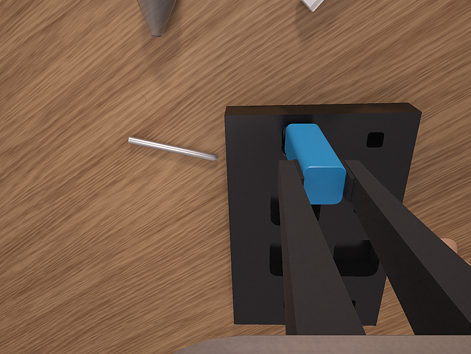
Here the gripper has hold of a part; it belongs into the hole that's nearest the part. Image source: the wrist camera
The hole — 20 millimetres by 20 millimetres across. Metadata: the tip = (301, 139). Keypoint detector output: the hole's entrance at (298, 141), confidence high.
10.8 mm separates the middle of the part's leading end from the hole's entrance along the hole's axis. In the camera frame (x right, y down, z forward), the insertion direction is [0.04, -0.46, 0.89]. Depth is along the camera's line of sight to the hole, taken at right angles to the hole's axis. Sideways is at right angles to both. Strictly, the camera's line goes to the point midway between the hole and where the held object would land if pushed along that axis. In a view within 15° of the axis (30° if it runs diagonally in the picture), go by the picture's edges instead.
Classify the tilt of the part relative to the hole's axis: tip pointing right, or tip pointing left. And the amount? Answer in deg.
left, 2.0 deg

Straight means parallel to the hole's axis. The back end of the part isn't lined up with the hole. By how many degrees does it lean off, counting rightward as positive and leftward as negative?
+2.0°

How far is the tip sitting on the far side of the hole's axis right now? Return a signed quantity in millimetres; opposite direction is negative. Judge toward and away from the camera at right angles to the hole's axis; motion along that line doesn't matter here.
-5

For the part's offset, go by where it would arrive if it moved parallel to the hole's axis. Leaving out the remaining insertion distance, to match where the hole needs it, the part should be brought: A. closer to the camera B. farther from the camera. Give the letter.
B
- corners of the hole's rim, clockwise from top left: (283, 125), (316, 125), (314, 155), (282, 156)
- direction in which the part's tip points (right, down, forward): [0.00, -0.46, 0.89]
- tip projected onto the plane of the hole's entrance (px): (299, 132)
